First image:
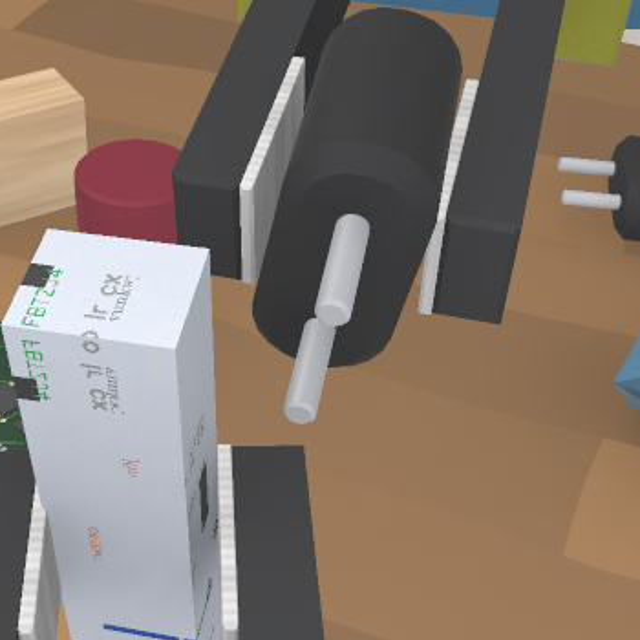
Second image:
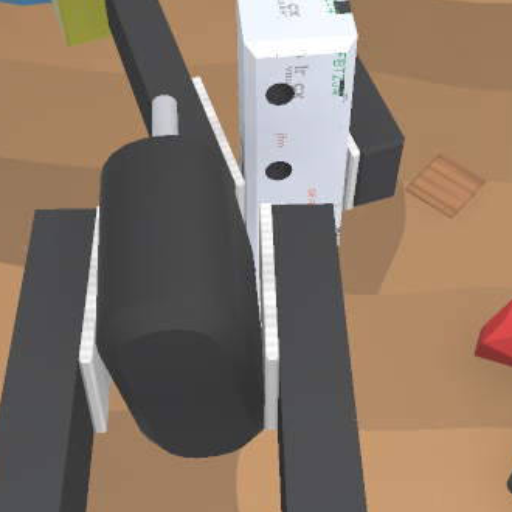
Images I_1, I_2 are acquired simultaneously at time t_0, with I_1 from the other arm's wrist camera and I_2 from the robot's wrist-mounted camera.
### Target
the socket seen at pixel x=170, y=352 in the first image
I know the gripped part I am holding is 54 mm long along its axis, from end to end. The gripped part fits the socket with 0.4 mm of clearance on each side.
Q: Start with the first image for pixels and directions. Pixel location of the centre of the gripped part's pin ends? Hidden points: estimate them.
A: (314, 368)
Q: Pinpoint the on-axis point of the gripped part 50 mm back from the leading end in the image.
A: (370, 134)
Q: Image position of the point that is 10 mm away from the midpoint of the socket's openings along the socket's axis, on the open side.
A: (188, 300)
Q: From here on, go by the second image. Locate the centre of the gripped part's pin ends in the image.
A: (177, 141)
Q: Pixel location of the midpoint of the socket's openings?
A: (279, 134)
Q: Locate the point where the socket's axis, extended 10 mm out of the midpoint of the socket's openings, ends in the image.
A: (285, 173)
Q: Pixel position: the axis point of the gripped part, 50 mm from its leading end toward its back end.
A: (187, 374)
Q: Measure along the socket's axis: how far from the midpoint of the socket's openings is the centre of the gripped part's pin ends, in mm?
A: 0.5 mm
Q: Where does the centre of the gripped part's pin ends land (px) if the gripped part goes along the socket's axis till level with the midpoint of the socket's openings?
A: (177, 139)
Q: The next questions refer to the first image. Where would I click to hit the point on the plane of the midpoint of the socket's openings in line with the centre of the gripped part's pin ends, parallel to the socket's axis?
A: (313, 370)
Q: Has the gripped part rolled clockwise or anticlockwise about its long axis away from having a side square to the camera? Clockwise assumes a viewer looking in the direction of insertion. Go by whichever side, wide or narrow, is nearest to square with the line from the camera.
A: Anticlockwise
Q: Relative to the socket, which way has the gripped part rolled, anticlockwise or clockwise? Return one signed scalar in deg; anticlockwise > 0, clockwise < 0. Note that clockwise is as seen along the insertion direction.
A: 11
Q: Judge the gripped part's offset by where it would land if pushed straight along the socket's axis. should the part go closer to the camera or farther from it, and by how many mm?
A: farther from the camera, 4.0 mm
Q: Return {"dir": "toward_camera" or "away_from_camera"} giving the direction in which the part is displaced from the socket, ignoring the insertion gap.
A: {"dir": "toward_camera"}
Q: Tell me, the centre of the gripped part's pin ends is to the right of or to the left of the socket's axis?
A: Right
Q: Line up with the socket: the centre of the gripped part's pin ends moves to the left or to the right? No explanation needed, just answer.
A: Left
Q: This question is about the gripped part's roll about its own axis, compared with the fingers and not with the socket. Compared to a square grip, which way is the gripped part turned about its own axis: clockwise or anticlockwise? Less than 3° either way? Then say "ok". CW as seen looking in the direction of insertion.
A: Anticlockwise
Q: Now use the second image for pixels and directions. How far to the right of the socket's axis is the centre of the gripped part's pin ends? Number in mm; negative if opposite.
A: -18.5
